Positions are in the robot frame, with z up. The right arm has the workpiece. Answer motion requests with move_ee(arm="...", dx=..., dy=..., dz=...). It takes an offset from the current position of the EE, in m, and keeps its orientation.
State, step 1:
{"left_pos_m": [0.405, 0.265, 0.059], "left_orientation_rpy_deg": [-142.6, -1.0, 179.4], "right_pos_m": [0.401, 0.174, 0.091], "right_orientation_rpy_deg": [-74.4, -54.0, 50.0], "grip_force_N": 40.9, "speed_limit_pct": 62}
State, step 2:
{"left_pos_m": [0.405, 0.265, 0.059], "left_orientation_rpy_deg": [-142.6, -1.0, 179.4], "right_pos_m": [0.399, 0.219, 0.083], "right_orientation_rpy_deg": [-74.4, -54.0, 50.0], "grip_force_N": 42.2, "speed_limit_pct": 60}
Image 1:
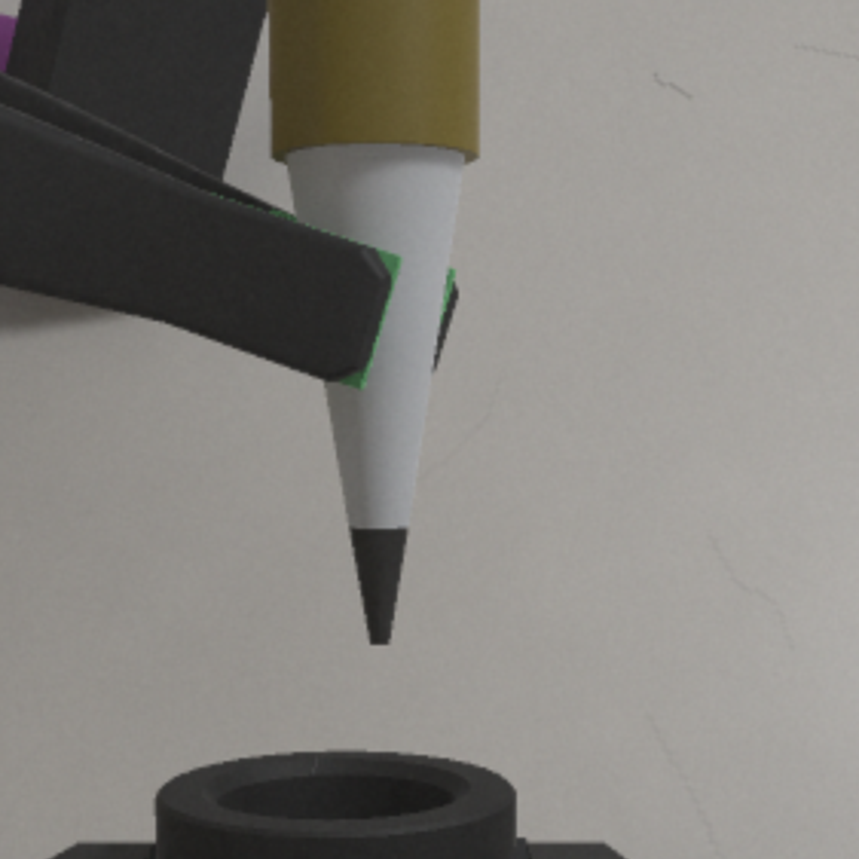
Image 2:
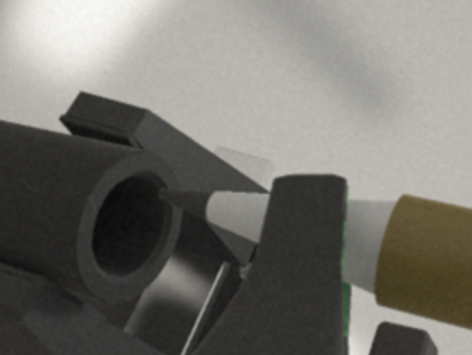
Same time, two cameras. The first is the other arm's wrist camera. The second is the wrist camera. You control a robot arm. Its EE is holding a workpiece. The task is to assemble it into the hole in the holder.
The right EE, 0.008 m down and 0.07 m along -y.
move_ee(arm="right", dx=0.000, dy=-0.070, dz=-0.008)
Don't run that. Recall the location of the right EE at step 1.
[0.401, 0.174, 0.091]
